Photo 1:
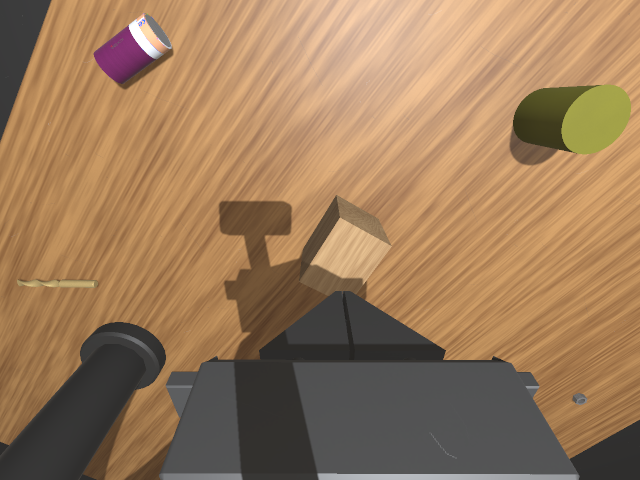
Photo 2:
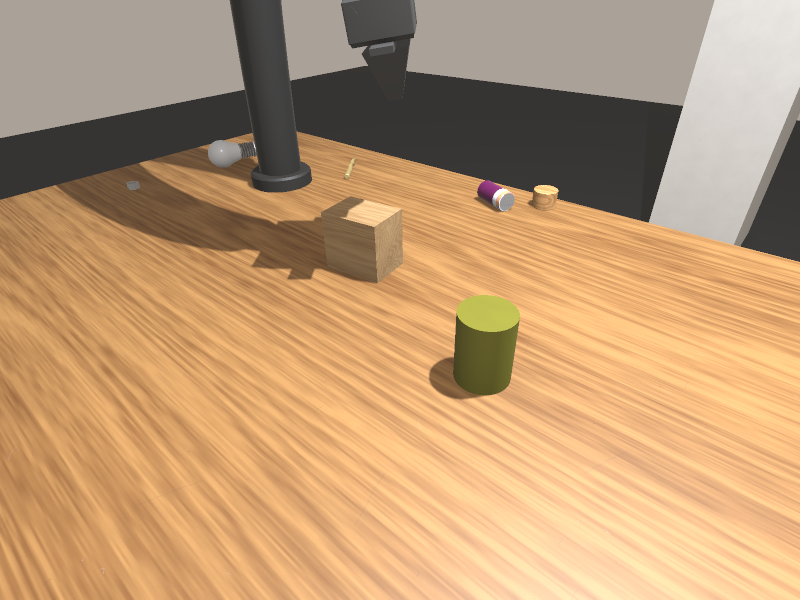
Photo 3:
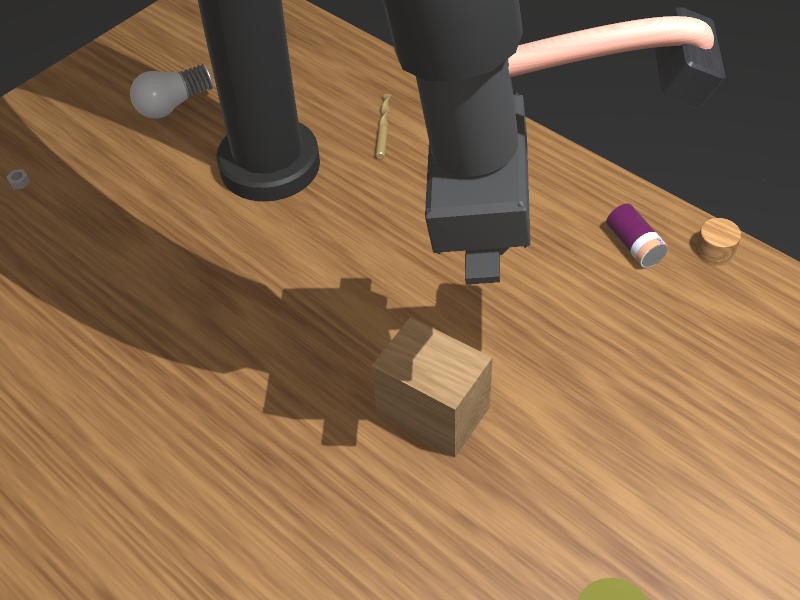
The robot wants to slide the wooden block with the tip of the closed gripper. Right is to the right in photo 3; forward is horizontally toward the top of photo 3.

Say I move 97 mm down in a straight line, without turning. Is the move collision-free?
Yes.
